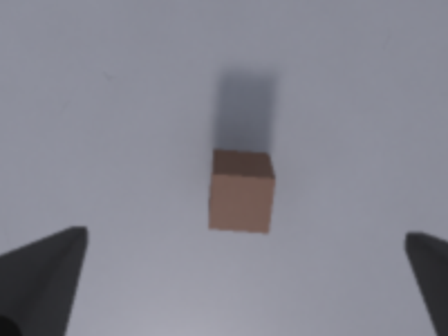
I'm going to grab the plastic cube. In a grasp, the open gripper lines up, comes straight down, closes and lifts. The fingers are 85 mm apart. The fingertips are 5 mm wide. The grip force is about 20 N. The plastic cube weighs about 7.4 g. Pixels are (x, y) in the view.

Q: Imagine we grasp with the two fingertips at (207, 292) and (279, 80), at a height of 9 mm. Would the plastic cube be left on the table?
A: No.
